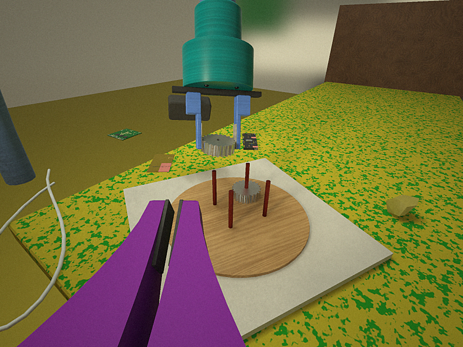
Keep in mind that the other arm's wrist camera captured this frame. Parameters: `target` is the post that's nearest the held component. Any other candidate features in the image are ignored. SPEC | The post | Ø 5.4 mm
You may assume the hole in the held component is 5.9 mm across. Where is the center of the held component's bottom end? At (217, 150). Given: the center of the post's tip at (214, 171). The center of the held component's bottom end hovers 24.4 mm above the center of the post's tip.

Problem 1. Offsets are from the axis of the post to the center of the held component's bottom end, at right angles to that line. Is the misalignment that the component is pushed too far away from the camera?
Yes
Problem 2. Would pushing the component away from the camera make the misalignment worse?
Yes
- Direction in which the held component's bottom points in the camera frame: [-0.11, 0.87, 0.48]
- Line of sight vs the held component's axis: 67°
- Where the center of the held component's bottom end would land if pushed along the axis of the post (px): (217, 167)
